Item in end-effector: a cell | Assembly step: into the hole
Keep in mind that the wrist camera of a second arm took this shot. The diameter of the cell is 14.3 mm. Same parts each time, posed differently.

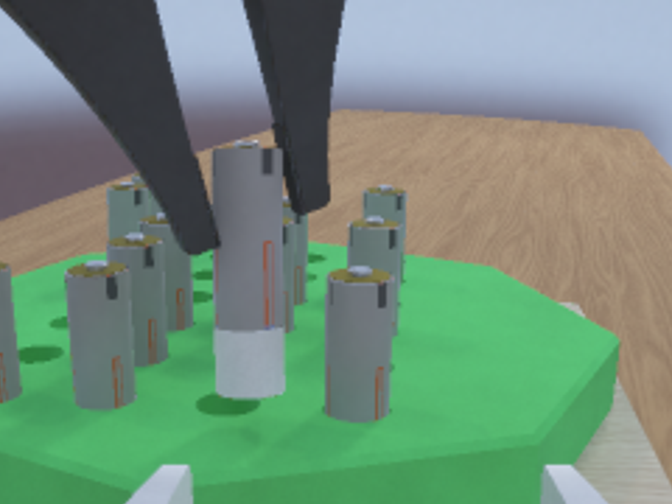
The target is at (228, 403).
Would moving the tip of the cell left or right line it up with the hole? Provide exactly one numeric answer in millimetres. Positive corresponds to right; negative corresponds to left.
-5

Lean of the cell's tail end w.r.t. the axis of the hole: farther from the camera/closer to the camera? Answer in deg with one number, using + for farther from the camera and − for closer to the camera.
9

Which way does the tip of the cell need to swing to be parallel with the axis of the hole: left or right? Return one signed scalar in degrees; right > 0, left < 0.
0

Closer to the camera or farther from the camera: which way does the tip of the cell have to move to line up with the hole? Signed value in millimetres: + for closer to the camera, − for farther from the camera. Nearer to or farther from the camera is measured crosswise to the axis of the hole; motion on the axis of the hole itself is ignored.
-13

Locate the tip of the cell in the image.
(250, 392)

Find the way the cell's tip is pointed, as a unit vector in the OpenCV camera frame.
[0.00, 0.97, 0.26]

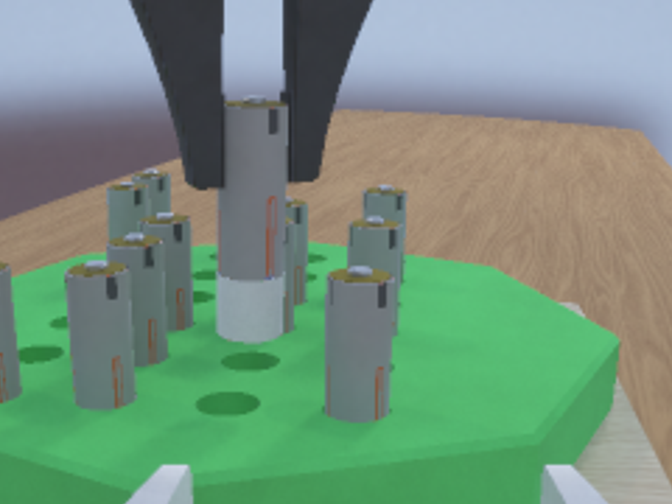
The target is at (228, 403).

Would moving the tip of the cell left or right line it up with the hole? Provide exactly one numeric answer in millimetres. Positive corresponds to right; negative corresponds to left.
-5

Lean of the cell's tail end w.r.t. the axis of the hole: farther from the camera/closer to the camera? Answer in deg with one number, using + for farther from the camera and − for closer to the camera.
-2

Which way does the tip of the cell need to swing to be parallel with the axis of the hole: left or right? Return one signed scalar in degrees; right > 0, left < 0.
1

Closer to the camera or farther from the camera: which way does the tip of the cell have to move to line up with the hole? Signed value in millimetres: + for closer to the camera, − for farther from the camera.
2

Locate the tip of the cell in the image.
(250, 332)

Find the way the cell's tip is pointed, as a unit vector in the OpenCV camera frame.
[-0.05, 0.90, 0.43]

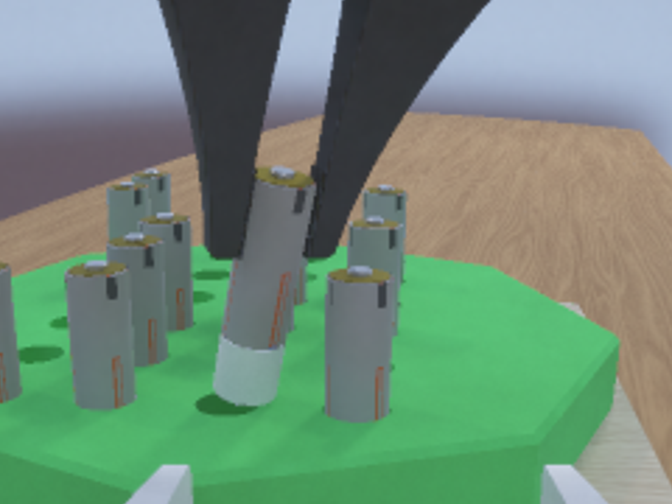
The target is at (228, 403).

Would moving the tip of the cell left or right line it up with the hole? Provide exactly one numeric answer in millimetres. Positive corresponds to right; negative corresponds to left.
-4

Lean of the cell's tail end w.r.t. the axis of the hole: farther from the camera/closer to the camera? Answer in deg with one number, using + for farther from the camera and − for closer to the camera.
-8

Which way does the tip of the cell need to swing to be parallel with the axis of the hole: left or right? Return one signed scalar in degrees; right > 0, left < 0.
9

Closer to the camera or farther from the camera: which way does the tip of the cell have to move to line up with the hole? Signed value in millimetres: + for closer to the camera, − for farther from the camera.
2

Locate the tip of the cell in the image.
(244, 390)

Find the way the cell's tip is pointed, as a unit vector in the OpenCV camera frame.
[-0.20, 0.84, 0.50]

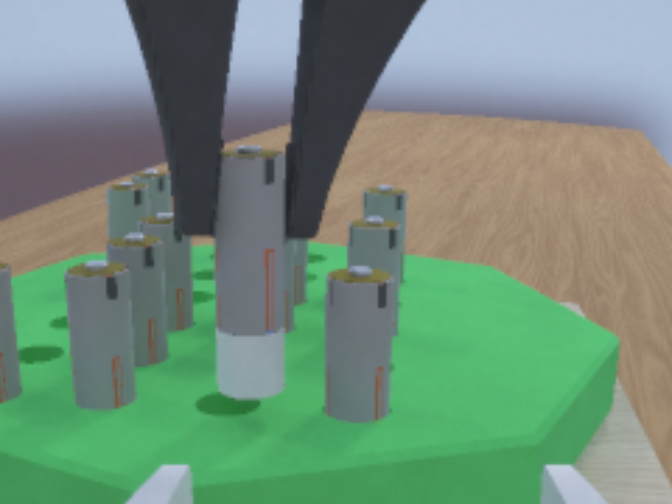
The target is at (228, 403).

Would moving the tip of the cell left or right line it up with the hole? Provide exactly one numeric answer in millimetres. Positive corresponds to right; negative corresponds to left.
-5

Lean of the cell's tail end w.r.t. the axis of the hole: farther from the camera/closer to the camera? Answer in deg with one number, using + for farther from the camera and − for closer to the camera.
0

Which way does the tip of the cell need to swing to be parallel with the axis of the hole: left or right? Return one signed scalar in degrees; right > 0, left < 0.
0

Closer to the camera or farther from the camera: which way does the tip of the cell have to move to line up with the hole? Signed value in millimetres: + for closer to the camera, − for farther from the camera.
-7

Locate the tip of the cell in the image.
(251, 388)

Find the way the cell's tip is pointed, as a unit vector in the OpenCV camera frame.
[-0.03, 0.92, 0.40]

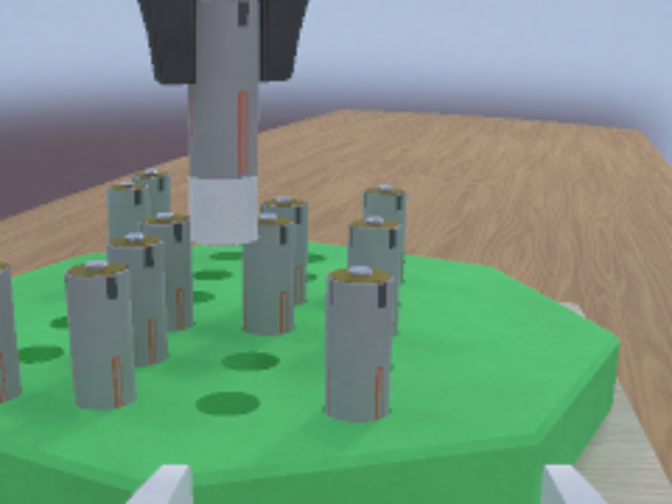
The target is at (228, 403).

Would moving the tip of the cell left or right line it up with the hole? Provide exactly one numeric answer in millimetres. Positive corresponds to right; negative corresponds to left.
0

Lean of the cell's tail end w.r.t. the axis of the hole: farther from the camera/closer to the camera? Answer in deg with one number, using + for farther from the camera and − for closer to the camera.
0

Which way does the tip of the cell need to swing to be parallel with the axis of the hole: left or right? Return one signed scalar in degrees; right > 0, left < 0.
0

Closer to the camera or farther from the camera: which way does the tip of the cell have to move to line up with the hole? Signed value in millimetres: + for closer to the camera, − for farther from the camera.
0

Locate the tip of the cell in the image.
(224, 239)

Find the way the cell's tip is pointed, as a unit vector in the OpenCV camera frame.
[-0.03, 0.92, 0.40]

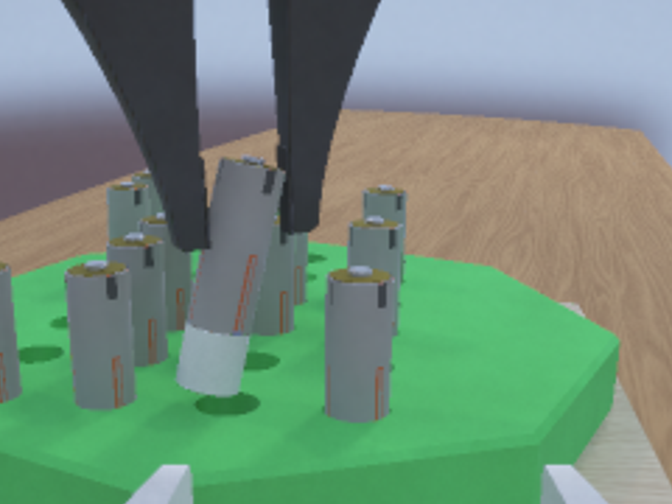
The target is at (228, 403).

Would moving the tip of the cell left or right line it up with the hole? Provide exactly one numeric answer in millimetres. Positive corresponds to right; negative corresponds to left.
5

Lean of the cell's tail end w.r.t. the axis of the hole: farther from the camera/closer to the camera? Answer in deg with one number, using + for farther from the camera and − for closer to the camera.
5

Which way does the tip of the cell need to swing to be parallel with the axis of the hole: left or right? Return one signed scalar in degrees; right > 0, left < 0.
13

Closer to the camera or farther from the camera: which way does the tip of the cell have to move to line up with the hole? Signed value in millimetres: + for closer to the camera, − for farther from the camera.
1

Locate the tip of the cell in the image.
(206, 386)

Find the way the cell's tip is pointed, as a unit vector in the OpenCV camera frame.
[-0.23, 0.93, 0.28]

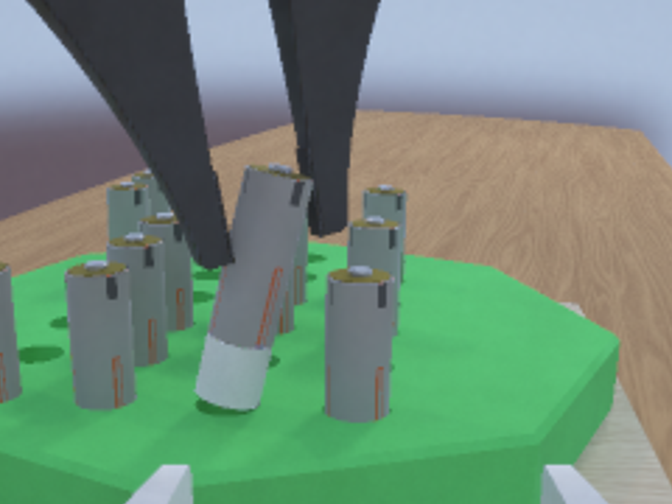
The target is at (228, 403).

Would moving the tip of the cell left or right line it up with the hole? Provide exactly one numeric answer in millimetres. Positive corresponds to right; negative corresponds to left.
0

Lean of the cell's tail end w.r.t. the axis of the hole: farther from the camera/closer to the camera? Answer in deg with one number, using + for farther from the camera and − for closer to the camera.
1

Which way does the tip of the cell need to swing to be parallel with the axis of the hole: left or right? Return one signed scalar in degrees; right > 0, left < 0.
14

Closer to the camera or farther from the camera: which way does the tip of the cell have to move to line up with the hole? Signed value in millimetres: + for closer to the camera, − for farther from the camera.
-4

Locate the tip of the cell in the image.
(227, 397)

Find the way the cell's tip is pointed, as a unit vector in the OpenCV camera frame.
[-0.25, 0.91, 0.33]

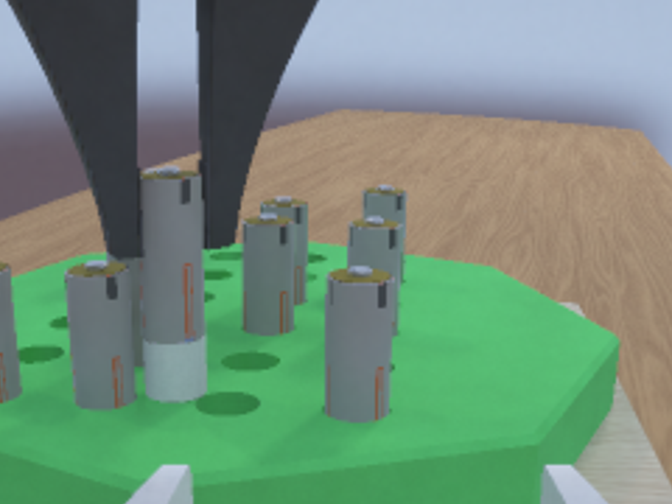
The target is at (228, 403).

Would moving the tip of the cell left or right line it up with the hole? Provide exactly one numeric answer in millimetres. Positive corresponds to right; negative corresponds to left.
12

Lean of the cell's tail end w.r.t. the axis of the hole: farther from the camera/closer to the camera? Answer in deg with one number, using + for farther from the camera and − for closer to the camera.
0

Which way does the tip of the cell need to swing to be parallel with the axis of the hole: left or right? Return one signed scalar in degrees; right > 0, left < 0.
0

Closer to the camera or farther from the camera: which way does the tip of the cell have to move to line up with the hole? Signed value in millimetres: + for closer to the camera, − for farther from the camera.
8

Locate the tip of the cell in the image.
(176, 392)

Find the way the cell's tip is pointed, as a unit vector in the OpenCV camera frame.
[-0.03, 0.92, 0.40]
